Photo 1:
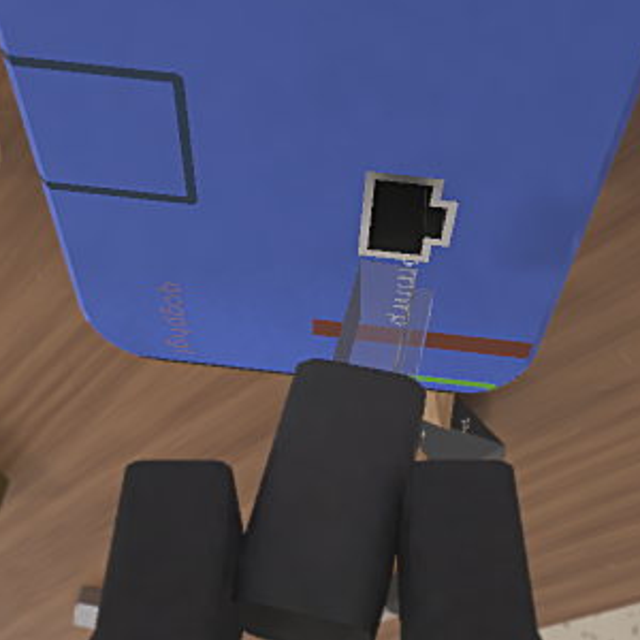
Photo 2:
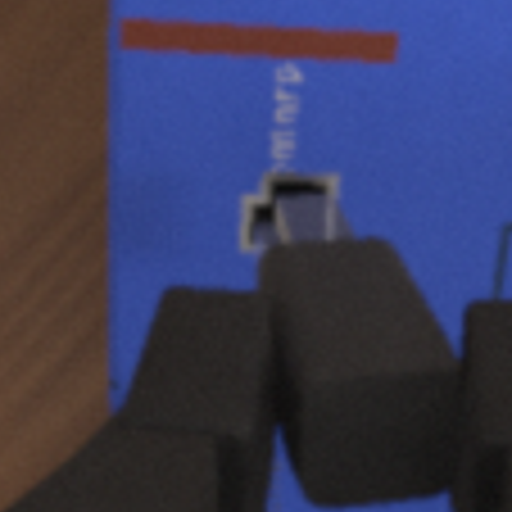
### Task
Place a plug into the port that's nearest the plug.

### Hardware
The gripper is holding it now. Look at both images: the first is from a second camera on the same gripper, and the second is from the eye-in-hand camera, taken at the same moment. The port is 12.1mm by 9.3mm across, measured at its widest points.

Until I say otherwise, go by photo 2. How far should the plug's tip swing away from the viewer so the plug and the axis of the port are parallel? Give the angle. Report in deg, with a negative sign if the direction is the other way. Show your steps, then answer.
Tip at (304, 241)
30 mm back along its center line: (356, 371)
If it were straight, that would be at (313, 392)
The difference has a component of 16.6 px toward the viewer
At about 8.99 px/mm, that's 16.6 / 8.99 = 1.8 mm
Its rear end leans asin(1.8 / 30) = 3° that way, so its tip points away from the viewer
=> -3
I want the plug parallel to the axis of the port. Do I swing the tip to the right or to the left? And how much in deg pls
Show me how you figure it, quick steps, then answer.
Tip at (304, 241)
30 mm back along its center line: (356, 371)
If it were straight, that would be at (313, 392)
The difference has a component of 43.8 px to the right
At about 11.22 px/mm, that's 43.8 / 11.22 = 3.9 mm
Its rear end leans asin(3.9 / 30) = 7° that way, so its tip points to the left
=> 7 deg right
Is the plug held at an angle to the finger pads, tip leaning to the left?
yes
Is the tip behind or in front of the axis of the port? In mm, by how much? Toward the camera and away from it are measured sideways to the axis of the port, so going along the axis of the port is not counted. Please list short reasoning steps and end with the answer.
Photo 2: tip at (304, 241), port at (297, 225)
Photo 1: tip at (387, 292), port at (398, 218)
Let g be the gap along the axis, d the offset away from photo 2's camera, and s the offset to the right in photo 2
s ≈ 0.8 mm
In photo 2 it looks 1.9 mm out along the axis: 0.45 g + 0.89 d - 0.01 s = 1.9
In photo 1 it looks 8.9 mm out along the axis: 0.69 g - 0.72 d + 0.05 s = 8.9
Solving: g = 9.9 mm, d = -2.8 mm
=> 2.8 mm in front
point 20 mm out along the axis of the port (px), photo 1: (387, 344)
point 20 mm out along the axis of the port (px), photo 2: (300, 308)
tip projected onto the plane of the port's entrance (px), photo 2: (302, 204)
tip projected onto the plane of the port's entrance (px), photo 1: (392, 235)
